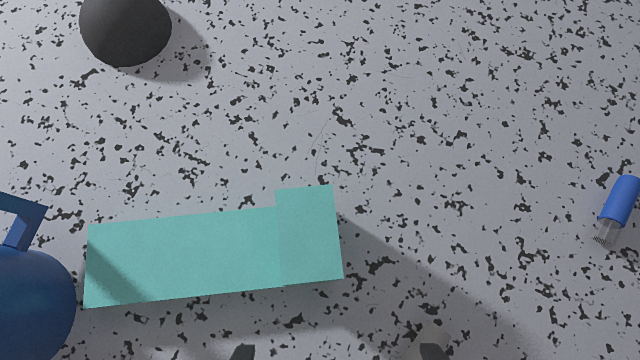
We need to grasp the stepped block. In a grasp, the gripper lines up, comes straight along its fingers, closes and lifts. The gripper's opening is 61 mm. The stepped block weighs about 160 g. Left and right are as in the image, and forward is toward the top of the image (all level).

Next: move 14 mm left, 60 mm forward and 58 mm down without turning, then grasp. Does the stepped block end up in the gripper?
Yes

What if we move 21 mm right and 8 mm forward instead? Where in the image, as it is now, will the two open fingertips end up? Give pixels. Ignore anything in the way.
[312, 325] and [472, 324]

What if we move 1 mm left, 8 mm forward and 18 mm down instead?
[260, 322] and [405, 321]

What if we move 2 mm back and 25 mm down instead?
[263, 345] and [404, 344]

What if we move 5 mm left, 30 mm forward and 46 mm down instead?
[260, 271] and [380, 270]

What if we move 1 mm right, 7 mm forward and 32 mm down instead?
[268, 320] and [401, 320]

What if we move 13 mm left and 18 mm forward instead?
[223, 297] and [382, 296]

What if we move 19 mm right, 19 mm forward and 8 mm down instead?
[307, 294] and [457, 293]

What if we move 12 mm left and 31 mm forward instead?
[227, 262] and [382, 261]
